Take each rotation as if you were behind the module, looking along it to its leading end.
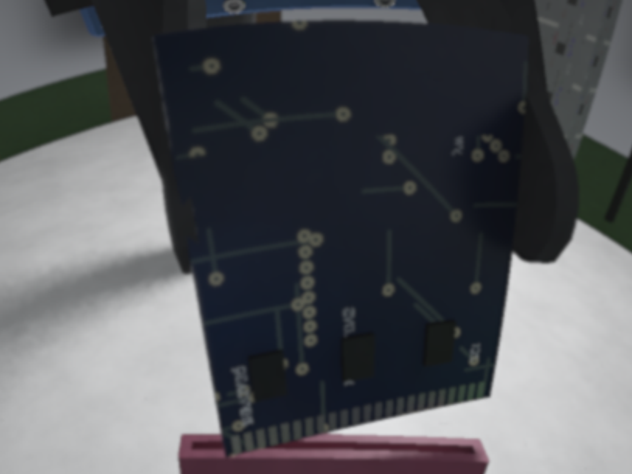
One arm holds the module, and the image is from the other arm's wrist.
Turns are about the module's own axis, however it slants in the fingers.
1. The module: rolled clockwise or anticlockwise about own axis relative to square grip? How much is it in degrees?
Anticlockwise, 15 degrees
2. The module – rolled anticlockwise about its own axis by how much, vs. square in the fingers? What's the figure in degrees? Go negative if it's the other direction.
15
